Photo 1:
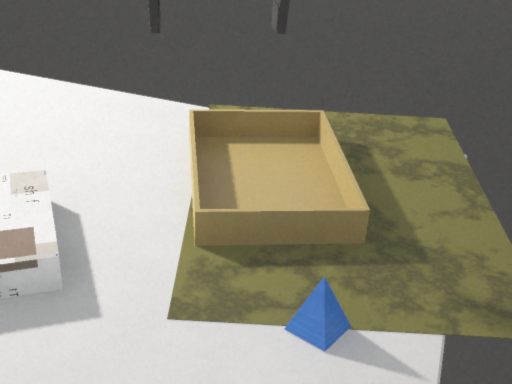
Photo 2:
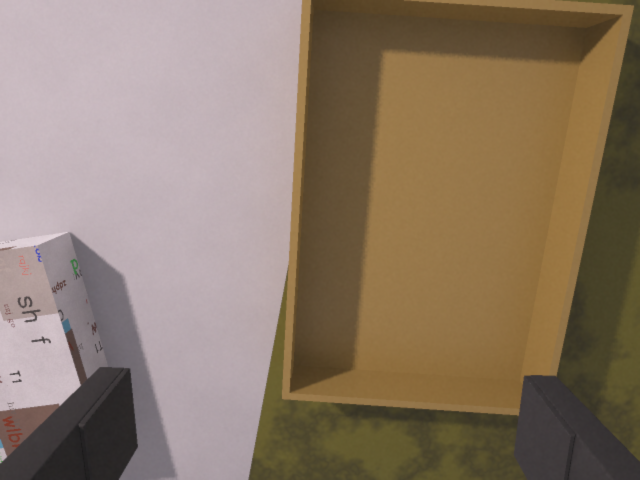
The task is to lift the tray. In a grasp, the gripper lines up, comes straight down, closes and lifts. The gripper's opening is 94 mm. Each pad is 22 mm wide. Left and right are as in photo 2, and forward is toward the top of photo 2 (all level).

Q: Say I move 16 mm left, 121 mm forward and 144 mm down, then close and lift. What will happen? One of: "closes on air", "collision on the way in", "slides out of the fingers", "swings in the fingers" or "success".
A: collision on the way in

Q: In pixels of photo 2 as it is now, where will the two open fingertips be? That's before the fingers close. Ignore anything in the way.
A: (198, 8) and (394, 9)

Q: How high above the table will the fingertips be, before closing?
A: 16 mm

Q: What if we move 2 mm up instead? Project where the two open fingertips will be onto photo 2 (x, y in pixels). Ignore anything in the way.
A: (131, 413) and (521, 421)

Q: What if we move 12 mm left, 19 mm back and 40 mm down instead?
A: (151, 387) and (430, 393)
